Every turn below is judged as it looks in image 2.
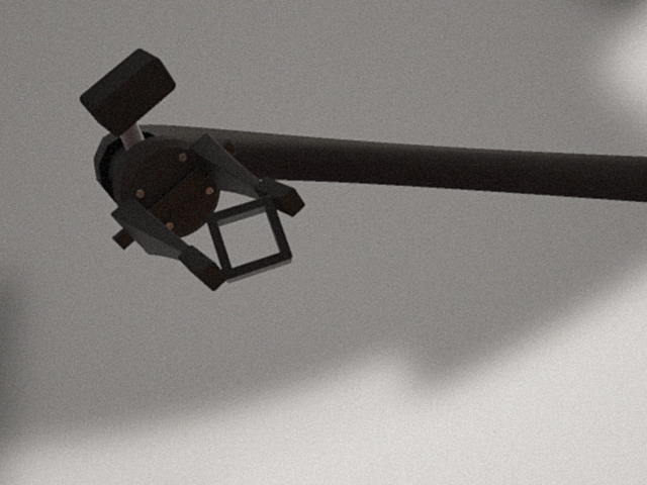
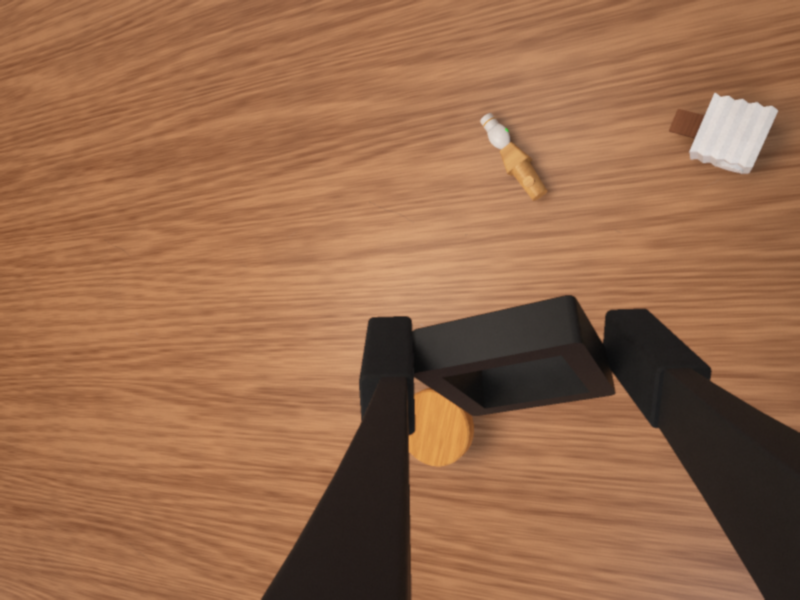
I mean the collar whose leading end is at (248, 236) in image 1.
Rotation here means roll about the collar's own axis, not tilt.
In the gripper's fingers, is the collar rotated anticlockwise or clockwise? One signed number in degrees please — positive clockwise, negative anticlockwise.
-26
